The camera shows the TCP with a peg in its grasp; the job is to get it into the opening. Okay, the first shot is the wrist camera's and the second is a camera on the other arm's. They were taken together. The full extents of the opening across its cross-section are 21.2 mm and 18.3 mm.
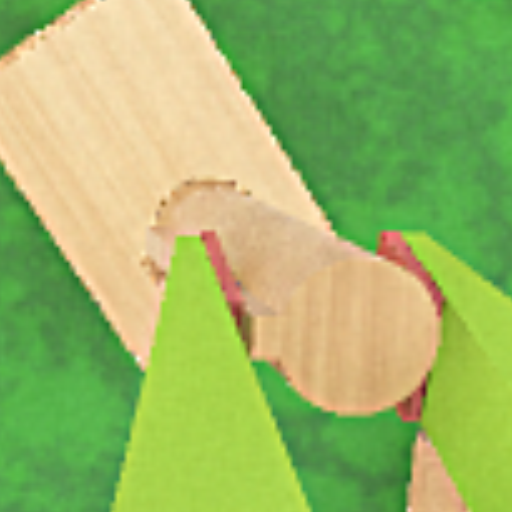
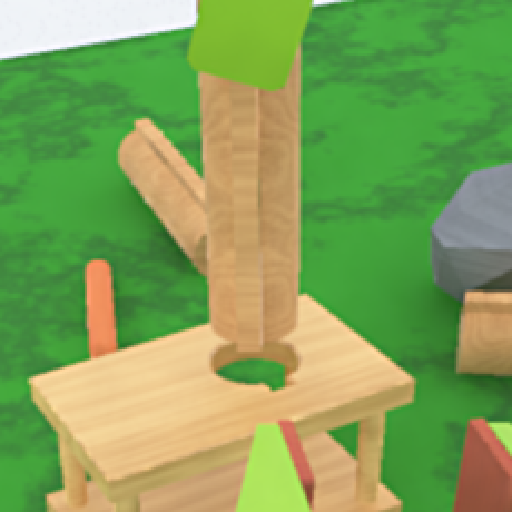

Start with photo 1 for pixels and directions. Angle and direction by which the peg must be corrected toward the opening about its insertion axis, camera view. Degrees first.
34° counterclockwise
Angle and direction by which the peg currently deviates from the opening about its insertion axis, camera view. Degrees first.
34° clockwise
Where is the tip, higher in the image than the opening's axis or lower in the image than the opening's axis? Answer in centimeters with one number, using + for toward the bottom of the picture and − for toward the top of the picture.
0.00
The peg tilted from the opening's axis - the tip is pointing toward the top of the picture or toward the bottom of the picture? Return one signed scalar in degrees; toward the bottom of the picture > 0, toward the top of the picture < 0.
+1
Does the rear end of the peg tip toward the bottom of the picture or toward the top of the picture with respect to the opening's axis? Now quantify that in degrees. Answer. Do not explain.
up, 1°
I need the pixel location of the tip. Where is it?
(216, 239)
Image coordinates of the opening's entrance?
(207, 231)
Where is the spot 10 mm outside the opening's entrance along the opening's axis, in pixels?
(218, 240)
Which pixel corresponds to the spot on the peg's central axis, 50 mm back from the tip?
(290, 290)
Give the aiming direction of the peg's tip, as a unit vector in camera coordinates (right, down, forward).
[-0.01, -0.21, 0.98]
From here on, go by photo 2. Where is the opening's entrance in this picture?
(254, 359)
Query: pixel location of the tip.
(254, 321)
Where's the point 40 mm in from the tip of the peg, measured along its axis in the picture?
(250, 131)
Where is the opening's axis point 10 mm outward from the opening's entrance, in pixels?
(254, 317)
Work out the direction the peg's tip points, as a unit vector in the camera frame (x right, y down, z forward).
[0.11, 0.78, 0.61]
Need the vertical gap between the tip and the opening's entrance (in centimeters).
0.91 cm
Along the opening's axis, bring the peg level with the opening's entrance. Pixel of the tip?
(254, 359)
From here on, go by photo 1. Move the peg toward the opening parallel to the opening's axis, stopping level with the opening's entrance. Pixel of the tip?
(206, 231)
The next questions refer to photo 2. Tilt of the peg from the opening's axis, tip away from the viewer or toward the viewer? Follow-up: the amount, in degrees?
toward, 1°
